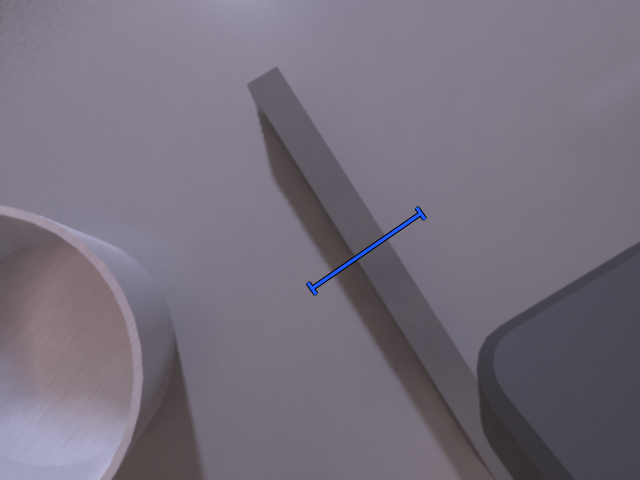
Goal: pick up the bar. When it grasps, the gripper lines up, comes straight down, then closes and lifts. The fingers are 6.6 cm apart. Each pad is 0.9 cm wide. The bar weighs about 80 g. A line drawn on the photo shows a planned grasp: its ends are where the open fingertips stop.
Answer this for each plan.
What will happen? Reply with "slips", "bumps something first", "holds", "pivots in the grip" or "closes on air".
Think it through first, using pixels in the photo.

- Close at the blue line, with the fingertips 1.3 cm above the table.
Open fingertips: [312, 288] and [420, 213]
Way in: clear.
The fingers overlap it by 1.1 cm from their tips.
Width at the pads: 1.6 cm
Once gripped, the pads press on it head-on.
Weight: about 80 g
Center of mass: [379, 267], 1.0 cm horizontally from the middle of where it's gripped
The pads can hold that.
Answer: holds
